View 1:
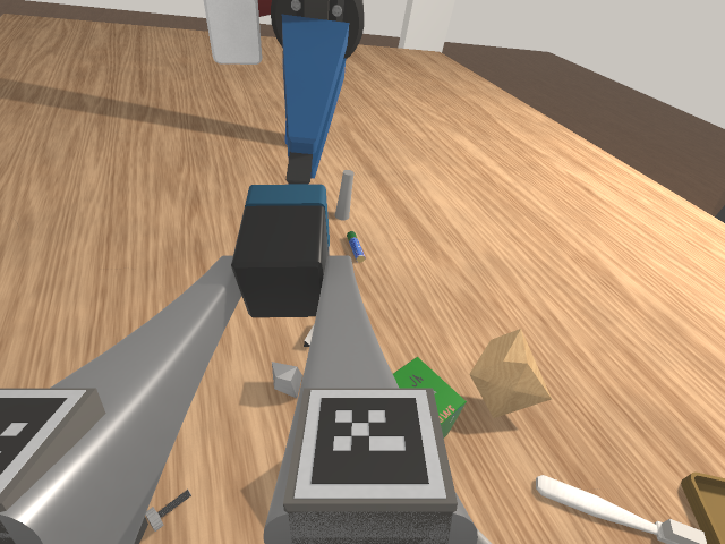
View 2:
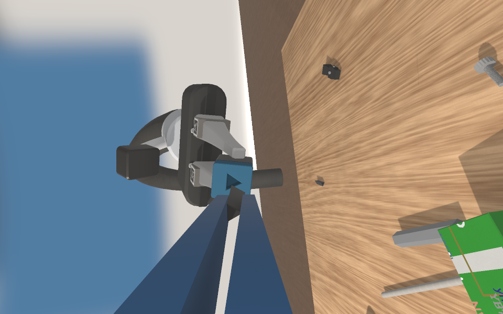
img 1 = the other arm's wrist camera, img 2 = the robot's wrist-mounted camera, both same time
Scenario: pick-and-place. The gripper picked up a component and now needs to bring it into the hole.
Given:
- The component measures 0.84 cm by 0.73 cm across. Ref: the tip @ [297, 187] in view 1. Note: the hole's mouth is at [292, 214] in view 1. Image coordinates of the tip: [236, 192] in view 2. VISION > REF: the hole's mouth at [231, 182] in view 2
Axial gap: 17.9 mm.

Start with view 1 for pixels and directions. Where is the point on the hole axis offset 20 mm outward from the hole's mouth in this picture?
[296, 174]
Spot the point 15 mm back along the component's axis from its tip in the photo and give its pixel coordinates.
[300, 161]
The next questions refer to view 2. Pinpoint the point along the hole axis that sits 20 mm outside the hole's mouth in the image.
[229, 192]
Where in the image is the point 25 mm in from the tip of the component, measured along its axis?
[233, 209]
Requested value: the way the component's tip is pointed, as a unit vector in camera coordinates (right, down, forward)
[0.00, -0.18, 0.98]
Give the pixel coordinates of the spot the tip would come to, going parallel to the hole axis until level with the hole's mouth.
[237, 183]
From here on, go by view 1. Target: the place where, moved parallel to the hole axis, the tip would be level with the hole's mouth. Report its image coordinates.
[293, 223]
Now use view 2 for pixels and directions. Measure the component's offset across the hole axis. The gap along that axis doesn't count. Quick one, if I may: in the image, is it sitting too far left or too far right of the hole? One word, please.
right
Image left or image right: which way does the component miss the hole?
Image right
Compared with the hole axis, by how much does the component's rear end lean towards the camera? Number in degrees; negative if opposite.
0
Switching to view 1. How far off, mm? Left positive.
-0.9 mm
